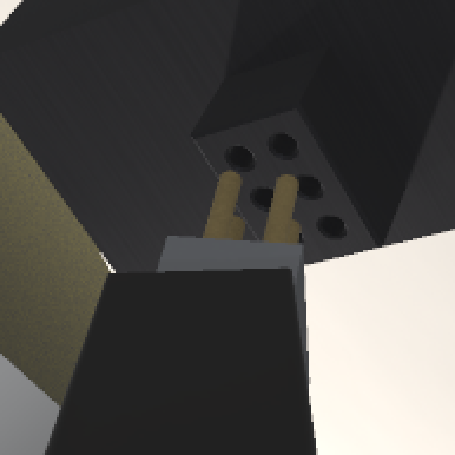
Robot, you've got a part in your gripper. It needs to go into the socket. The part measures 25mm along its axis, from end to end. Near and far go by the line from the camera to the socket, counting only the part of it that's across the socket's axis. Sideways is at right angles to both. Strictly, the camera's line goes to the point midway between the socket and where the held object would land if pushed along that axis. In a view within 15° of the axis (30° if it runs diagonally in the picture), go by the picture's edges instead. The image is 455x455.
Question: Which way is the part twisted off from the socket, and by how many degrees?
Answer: Clockwise, 27°
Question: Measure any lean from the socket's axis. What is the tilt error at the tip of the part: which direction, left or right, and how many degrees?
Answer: Left, 9°
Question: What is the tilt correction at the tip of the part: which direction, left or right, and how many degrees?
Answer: Right, 9°
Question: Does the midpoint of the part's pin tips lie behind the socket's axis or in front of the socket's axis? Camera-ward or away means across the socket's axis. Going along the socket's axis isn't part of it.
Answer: in front
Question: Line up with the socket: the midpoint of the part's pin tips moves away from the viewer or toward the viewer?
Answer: away
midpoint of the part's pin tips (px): (262, 225)
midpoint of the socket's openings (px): (286, 193)
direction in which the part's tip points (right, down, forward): [0.07, -0.68, 0.73]
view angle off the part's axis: 41°
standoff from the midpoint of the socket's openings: 10.8 mm
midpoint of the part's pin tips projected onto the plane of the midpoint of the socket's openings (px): (296, 157)
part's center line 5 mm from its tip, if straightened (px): (245, 260)
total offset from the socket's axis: 4.7 mm
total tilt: 9°
